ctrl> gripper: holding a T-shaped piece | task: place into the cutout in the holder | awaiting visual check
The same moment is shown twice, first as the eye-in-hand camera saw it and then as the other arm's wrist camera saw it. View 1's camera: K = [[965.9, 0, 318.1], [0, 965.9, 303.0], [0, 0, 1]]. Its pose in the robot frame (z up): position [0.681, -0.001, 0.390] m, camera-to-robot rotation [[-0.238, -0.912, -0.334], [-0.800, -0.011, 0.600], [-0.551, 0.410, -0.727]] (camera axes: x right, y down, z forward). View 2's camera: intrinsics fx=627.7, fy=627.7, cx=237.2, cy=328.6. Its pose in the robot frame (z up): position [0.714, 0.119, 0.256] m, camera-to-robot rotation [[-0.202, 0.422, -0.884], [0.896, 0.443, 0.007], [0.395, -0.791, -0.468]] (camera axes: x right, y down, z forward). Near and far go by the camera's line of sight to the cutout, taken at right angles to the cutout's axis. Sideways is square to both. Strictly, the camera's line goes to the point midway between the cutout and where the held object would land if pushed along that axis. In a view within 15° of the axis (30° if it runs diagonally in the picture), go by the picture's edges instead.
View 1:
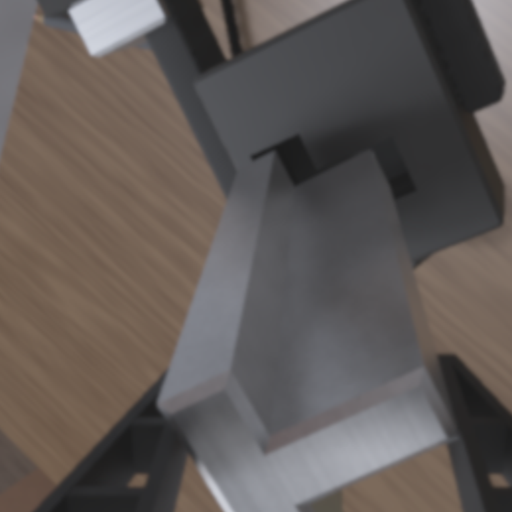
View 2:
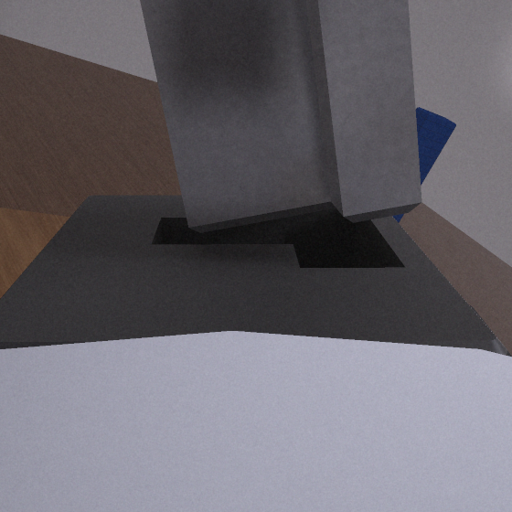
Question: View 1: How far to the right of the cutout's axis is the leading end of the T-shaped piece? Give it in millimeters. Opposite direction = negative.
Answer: -2.8
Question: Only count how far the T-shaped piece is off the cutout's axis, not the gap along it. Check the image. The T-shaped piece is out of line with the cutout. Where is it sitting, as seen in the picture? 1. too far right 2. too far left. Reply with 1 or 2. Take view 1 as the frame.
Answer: 2
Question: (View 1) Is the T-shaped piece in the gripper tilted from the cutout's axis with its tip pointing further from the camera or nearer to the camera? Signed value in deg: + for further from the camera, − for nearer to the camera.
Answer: 7
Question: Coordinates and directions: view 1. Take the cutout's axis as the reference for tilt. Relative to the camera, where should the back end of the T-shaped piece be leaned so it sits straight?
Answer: Away from the camera
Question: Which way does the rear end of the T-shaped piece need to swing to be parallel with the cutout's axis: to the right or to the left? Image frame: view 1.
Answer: Left
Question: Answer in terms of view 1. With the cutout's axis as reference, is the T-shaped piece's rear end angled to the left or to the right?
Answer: Right
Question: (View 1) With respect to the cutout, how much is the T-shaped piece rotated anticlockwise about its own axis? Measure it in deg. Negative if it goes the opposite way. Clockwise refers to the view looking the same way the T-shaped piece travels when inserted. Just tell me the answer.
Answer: 1
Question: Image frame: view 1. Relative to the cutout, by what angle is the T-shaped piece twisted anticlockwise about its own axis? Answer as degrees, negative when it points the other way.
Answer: 1
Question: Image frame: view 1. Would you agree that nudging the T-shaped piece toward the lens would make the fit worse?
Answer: No
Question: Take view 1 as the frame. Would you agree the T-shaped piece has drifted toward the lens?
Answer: No
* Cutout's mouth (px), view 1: (341, 191)
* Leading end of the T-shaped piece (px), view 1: (323, 194)
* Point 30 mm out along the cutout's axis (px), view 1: (315, 235)
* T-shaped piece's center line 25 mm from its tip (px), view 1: (324, 228)
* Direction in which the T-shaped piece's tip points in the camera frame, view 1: [0.00, -0.36, 0.93]
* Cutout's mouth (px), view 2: (267, 229)
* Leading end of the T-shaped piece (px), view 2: (291, 210)
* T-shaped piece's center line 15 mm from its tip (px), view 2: (273, 88)
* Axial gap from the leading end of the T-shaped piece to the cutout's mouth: 3.0 mm
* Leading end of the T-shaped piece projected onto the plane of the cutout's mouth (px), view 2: (290, 232)
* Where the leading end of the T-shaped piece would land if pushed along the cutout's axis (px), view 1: (326, 190)
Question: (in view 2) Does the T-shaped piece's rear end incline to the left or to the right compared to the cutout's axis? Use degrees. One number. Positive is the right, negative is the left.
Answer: -11
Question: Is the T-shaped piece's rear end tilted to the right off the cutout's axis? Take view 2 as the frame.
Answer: No
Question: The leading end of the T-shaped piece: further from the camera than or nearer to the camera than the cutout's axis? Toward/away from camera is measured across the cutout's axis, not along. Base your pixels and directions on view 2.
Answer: Nearer
